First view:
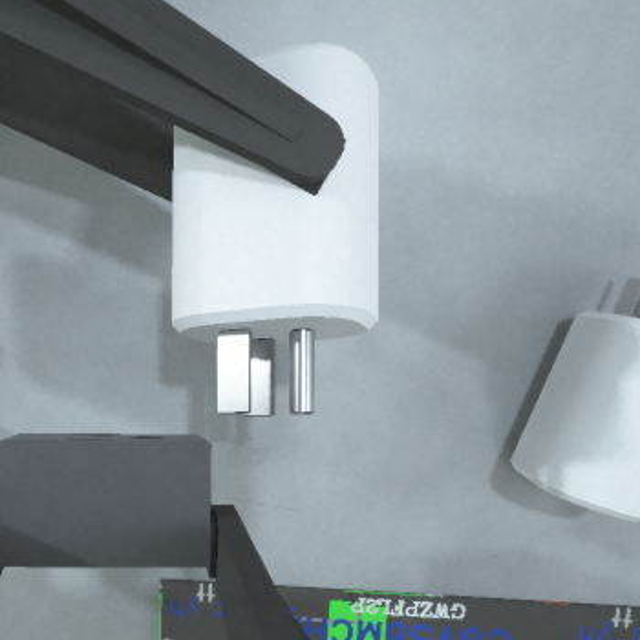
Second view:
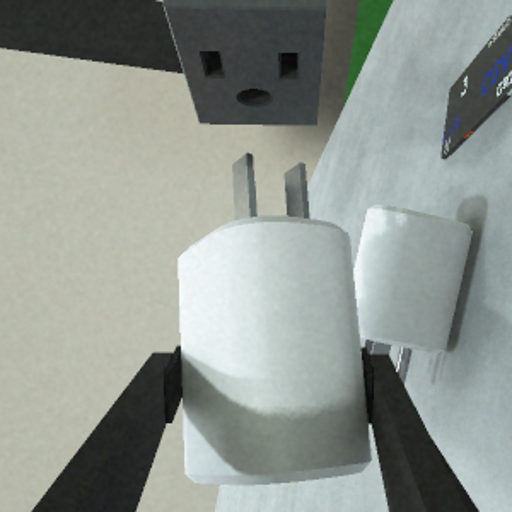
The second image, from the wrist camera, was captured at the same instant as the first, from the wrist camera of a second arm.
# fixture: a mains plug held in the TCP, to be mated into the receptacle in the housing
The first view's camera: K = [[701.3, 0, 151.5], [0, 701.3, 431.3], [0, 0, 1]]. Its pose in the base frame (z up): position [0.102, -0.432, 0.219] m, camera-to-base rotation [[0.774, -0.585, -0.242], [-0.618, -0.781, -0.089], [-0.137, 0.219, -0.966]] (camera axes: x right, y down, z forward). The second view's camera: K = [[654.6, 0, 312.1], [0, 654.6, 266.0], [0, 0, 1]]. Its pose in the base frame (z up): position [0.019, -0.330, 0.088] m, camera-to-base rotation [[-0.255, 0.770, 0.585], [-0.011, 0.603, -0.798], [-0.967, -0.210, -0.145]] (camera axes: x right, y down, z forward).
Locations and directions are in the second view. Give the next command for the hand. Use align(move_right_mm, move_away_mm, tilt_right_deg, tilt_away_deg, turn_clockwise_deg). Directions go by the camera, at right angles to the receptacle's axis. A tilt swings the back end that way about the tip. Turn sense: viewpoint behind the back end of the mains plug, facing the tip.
align(-1.3, -29.9, -5, 0, -32)
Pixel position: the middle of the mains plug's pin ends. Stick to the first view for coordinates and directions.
(272, 415)
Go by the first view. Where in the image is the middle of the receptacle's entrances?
(117, 437)
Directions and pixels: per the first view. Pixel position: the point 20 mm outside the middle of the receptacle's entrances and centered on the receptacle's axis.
(117, 333)
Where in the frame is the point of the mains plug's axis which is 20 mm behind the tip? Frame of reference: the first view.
(272, 312)
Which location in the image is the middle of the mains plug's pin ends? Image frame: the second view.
(257, 171)
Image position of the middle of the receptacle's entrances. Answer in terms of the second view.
(253, 81)
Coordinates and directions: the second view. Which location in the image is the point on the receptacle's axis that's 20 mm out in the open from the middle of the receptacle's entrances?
(250, 189)
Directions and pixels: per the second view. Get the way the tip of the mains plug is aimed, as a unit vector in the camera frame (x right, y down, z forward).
[-0.08, -0.97, 0.24]
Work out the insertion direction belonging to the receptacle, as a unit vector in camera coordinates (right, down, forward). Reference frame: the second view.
[0.00, -0.97, 0.24]
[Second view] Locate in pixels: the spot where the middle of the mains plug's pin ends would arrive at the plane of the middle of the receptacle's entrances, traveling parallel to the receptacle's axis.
(257, 152)
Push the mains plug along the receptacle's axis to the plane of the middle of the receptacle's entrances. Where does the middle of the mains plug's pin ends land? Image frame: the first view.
(271, 438)
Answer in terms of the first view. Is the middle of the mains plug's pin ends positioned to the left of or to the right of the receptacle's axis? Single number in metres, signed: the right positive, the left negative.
0.0299
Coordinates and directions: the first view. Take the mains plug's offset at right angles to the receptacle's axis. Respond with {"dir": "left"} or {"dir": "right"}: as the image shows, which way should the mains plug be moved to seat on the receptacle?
{"dir": "left"}
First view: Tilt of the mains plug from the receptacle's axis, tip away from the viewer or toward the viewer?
Toward
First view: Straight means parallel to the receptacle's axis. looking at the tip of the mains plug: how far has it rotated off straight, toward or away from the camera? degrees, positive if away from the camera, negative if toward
-4.7°
